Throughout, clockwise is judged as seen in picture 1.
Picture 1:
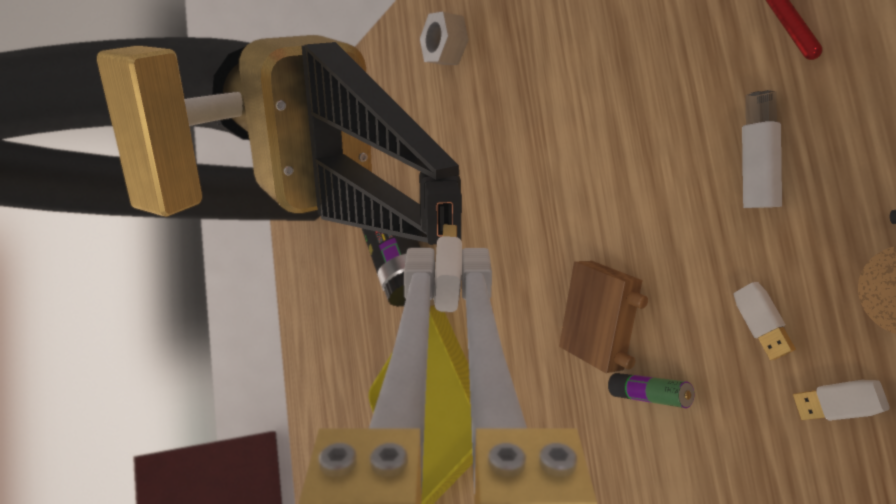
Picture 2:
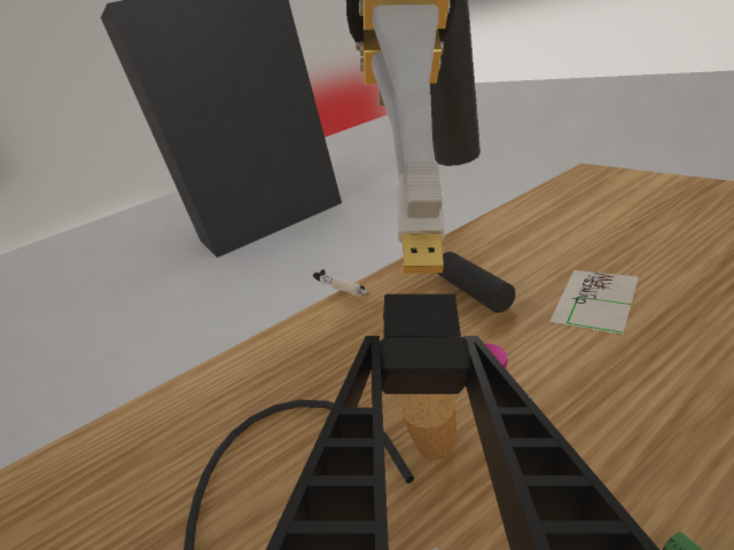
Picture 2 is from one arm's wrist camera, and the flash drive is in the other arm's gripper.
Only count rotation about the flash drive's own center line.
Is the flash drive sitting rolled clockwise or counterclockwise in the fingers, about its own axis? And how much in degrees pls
clockwise, 4 degrees
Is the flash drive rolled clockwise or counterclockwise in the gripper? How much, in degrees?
clockwise, 4 degrees
